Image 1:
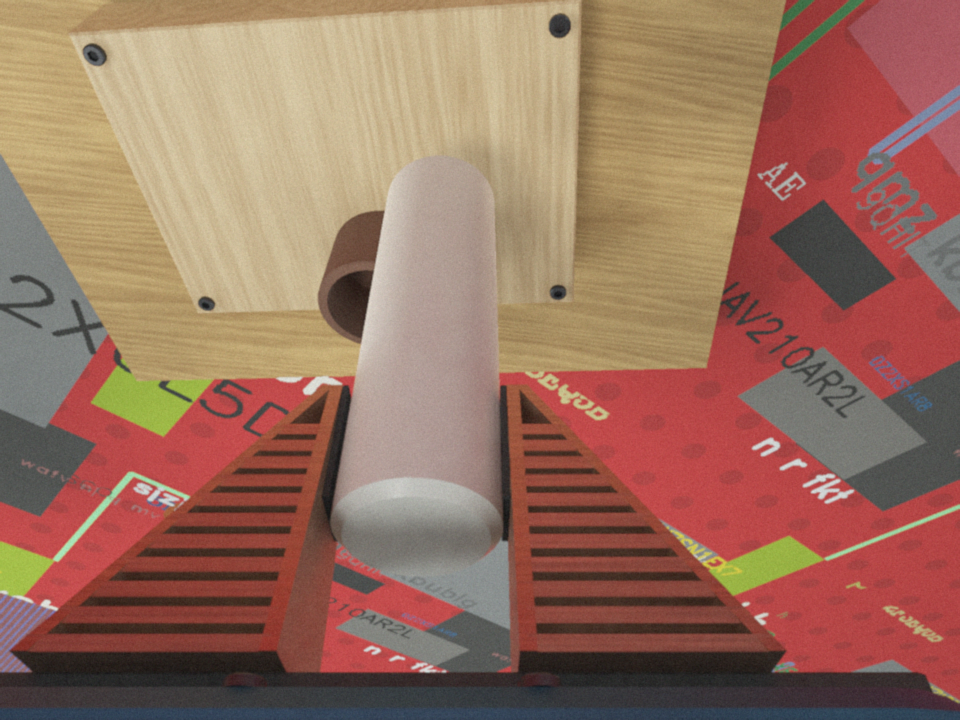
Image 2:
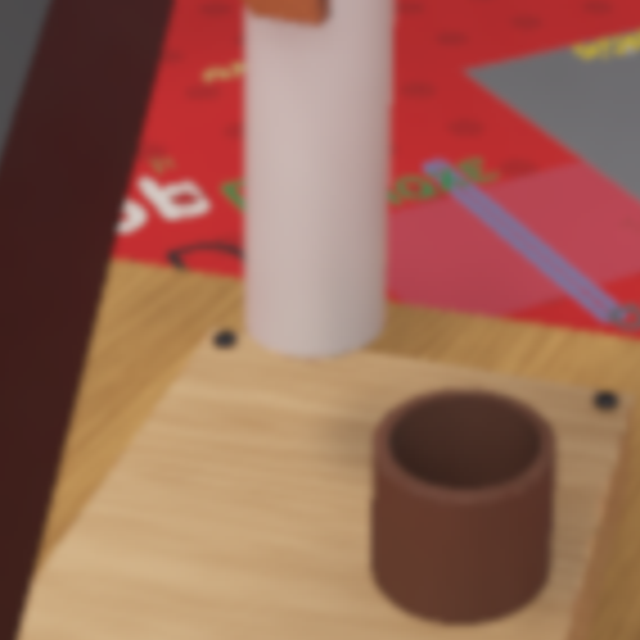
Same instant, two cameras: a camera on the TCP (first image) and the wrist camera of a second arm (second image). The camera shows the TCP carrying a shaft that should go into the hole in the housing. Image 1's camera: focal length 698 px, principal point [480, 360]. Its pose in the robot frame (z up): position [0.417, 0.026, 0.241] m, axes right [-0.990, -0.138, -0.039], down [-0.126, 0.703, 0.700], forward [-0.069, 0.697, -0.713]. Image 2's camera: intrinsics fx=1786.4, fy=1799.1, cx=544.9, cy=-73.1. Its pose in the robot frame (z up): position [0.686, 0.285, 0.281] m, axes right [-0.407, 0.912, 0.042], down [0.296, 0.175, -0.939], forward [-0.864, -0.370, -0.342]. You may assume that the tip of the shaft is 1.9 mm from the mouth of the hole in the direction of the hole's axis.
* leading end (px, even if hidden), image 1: [441, 200]
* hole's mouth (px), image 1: [373, 307]
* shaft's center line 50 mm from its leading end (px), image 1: [432, 327]
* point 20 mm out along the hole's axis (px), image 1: [363, 353]
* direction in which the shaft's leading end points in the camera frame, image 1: [0.00, -0.70, 0.71]
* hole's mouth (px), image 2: [464, 440]
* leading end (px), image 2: [315, 328]
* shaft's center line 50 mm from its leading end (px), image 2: [318, 95]
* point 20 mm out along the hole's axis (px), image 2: [467, 346]
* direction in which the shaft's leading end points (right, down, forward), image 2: [-0.05, 0.95, 0.31]
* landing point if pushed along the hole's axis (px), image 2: [315, 336]
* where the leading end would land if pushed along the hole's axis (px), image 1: [442, 196]
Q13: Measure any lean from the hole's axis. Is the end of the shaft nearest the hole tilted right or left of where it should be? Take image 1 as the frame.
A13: left
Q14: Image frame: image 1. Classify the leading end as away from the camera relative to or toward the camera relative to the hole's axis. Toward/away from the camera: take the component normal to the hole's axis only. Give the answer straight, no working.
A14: toward
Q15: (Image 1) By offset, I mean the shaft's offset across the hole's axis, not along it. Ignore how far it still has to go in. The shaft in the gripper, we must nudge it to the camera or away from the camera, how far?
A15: Away from the camera, 43 mm.
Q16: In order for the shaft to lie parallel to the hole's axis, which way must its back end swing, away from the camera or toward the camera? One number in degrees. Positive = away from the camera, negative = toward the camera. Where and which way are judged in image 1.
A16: 1
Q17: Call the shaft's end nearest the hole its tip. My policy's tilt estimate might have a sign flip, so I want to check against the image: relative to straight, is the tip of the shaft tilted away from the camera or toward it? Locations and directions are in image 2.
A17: The tip is tilted toward the camera.
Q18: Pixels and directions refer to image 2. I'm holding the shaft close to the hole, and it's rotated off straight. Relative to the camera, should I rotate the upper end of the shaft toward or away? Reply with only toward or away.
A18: toward
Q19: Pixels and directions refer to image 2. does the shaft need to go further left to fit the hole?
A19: no
